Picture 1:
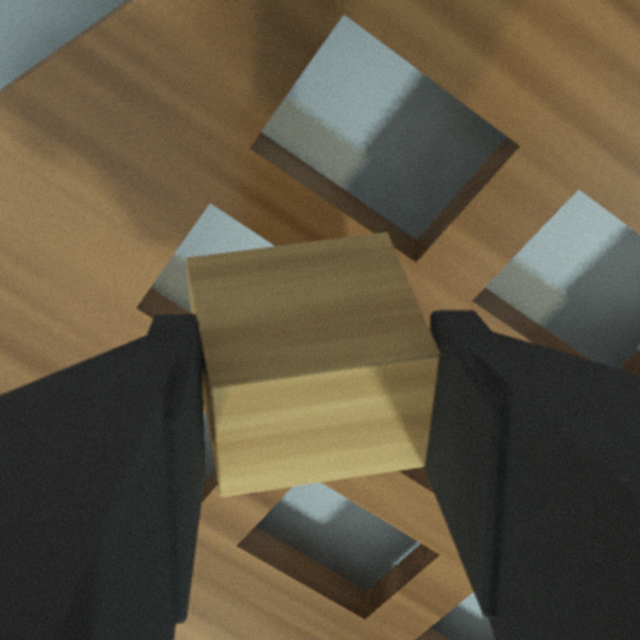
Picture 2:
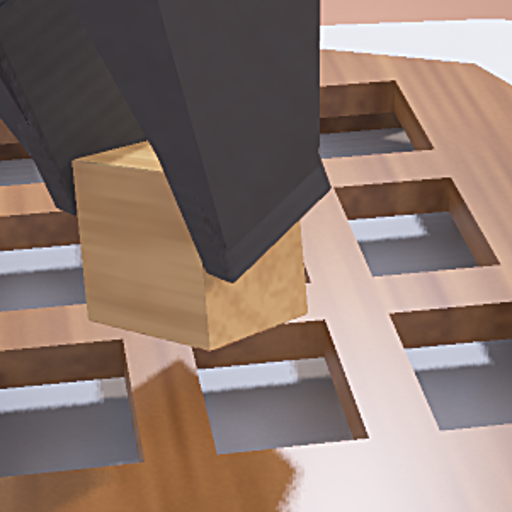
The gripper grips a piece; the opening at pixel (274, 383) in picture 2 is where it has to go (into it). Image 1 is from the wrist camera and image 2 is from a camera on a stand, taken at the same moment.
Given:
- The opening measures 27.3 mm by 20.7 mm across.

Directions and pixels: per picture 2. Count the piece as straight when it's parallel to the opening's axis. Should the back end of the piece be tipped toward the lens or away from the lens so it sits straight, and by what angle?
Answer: Toward the lens, 19°
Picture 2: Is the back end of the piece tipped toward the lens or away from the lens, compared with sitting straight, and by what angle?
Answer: Away from the lens, 19°
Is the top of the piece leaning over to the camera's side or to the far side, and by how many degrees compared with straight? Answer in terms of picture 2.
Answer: To the far side, 19 degrees.
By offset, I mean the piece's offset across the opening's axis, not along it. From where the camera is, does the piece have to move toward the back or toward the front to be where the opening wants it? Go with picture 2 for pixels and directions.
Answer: back
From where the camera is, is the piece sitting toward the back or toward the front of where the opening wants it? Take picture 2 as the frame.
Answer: front
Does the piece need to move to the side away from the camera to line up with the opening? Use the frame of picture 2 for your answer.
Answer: Yes
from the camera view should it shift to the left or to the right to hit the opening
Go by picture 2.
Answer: to the right
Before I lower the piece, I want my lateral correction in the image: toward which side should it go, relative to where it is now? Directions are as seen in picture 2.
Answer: The right.
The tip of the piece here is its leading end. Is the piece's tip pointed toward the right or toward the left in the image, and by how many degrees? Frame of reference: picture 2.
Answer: Toward the right, 5°
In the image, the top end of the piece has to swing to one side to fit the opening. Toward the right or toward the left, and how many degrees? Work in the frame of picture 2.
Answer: Toward the right, 5°
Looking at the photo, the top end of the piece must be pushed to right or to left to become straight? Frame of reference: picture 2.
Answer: right
